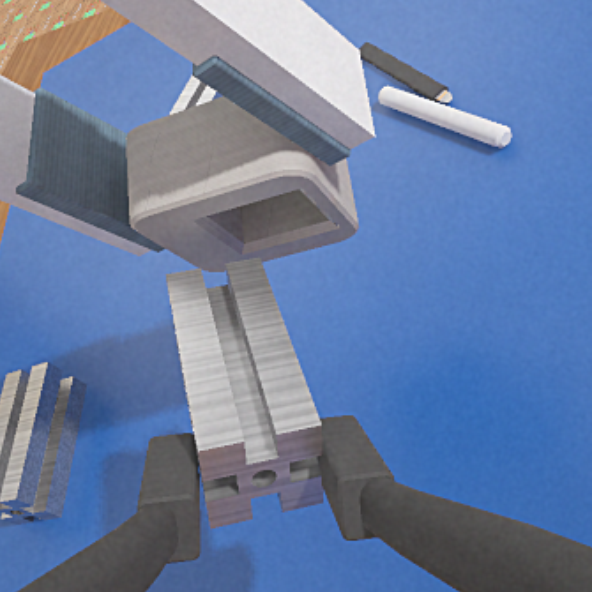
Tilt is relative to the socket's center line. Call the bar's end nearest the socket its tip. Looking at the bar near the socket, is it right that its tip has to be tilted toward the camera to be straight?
Yes
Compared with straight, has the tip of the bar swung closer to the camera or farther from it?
farther
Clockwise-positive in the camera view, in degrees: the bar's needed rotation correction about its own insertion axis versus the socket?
-25°
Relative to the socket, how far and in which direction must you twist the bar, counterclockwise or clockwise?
Twist it 25° counterclockwise.
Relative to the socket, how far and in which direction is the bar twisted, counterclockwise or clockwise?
It's twisted 25° clockwise.
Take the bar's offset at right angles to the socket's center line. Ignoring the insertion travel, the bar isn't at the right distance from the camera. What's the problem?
It's too far from the camera.
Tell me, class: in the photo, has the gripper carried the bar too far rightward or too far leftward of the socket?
It has carried it too far leftward.
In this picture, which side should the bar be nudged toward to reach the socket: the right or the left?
It should be nudged toward the right.
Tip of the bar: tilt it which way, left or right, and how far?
7° to the right
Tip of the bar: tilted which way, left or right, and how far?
7° to the left
